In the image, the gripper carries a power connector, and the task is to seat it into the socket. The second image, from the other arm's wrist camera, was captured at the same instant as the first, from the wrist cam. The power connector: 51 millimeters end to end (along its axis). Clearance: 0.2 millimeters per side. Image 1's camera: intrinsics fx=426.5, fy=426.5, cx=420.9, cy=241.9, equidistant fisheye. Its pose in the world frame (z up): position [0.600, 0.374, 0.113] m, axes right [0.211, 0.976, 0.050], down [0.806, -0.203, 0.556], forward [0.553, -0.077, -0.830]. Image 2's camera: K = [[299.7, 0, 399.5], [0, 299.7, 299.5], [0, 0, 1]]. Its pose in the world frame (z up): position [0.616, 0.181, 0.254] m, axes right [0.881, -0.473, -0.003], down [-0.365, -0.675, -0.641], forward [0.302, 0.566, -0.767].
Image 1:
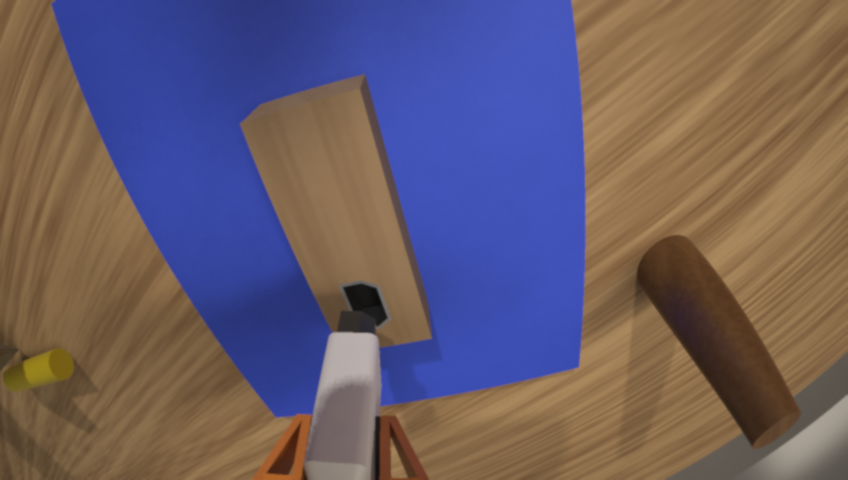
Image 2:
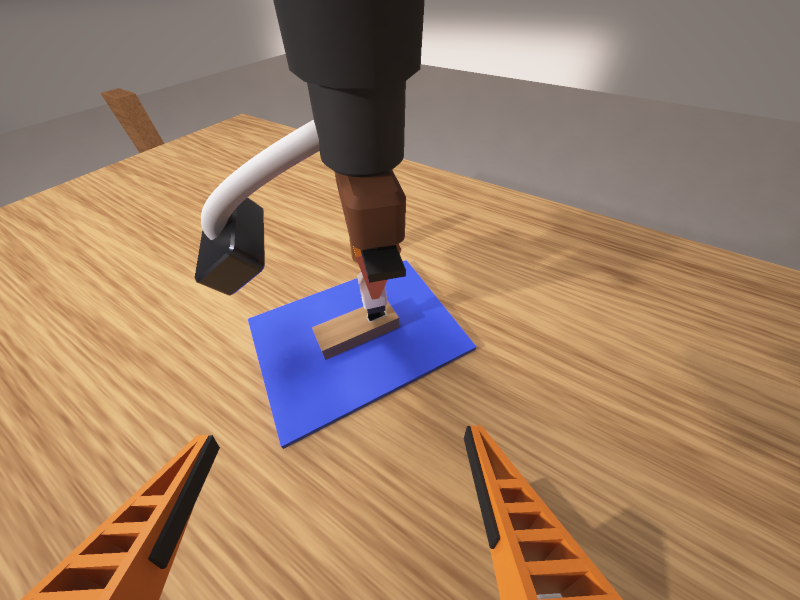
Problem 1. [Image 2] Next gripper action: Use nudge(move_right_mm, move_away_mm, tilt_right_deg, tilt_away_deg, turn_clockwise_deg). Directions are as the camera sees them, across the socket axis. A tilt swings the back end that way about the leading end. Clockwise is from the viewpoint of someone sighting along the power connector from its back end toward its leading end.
nudge(-0.6, 1.3, 2, 2, -14)
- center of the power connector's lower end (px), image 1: [360, 334]
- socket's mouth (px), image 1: [367, 306]
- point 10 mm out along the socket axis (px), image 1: [365, 331]
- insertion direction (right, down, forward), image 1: [-0.05, -0.56, 0.83]
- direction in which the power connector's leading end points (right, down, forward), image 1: [-0.01, -0.52, 0.85]
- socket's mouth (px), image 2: [376, 314]
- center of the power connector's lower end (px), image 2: [376, 309]
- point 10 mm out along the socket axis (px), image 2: [375, 308]
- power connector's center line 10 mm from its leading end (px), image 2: [375, 302]
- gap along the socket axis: 10.5 mm
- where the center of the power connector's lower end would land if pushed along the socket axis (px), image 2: [376, 315]
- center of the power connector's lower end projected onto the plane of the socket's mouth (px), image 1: [362, 307]

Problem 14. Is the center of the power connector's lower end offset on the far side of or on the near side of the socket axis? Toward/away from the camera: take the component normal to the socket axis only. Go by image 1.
far side

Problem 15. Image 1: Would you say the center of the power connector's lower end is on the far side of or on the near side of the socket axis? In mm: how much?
0.6 mm to the far side
